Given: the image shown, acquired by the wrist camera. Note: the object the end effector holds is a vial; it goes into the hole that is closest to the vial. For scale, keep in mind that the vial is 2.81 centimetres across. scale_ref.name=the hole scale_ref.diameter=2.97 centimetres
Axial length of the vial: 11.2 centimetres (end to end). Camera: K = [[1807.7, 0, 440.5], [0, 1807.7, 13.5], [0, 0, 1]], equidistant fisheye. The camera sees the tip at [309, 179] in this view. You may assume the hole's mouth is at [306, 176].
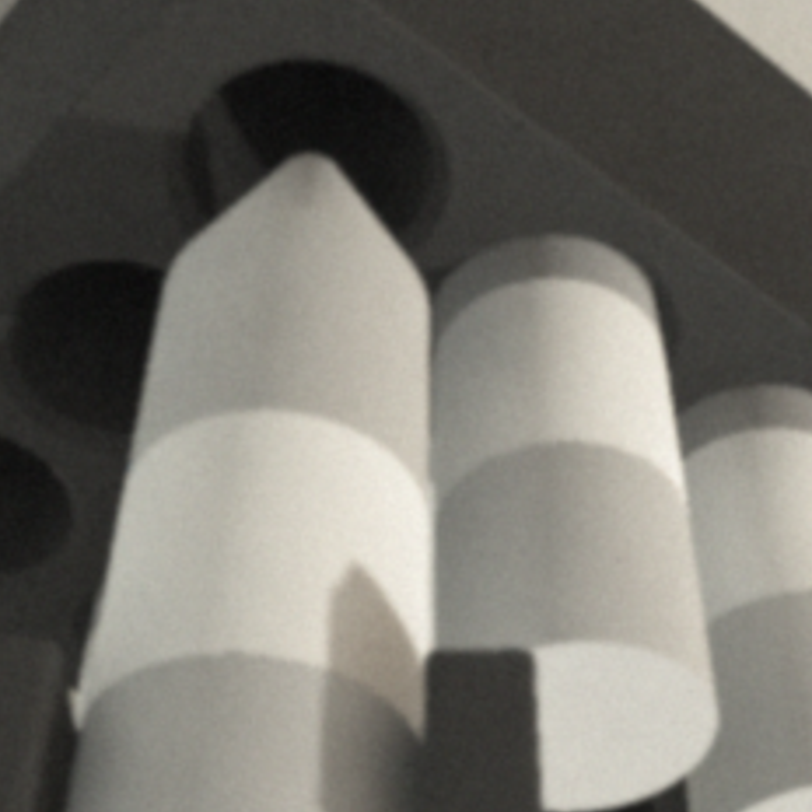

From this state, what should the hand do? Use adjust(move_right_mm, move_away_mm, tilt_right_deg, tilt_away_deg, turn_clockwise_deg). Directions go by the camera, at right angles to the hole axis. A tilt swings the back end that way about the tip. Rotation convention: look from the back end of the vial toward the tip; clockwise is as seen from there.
adjust(-0.4, -0.3, 0, 0, 0)
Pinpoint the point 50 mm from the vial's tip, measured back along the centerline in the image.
[278, 478]
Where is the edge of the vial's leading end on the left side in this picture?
[279, 176]
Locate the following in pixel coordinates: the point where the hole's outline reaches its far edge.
[297, 275]
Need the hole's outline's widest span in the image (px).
253 px
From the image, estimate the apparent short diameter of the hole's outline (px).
206 px
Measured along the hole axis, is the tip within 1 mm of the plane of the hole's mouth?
Yes
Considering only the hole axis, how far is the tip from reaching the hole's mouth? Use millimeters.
0.2 mm
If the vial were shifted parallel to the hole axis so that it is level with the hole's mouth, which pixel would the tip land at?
[309, 178]
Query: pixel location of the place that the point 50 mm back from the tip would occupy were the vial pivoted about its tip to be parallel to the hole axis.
[282, 480]
